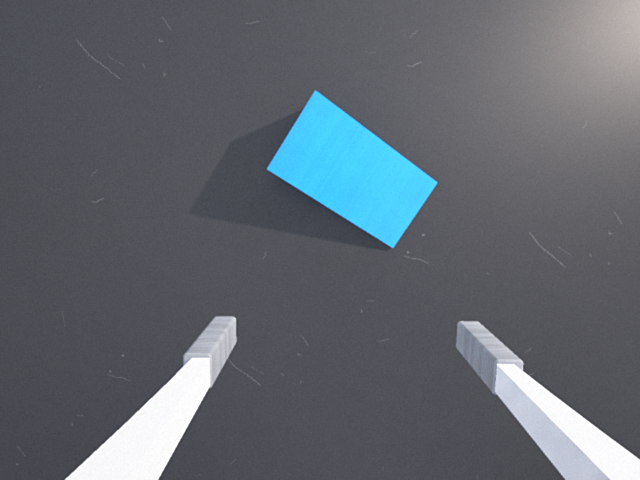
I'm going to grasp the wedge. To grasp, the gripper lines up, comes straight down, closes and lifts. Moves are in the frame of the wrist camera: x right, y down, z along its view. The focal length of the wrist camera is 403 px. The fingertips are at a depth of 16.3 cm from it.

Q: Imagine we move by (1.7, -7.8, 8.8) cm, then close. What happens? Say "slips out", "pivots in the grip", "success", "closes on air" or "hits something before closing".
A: hits something before closing

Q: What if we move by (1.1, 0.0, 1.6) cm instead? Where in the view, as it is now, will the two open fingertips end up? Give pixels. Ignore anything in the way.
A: (268, 322) and (468, 326)

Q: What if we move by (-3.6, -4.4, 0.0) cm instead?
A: (146, 220) and (366, 224)

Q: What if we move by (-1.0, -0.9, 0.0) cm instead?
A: (211, 308) and (431, 312)

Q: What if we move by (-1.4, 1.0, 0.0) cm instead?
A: (201, 354) and (421, 359)
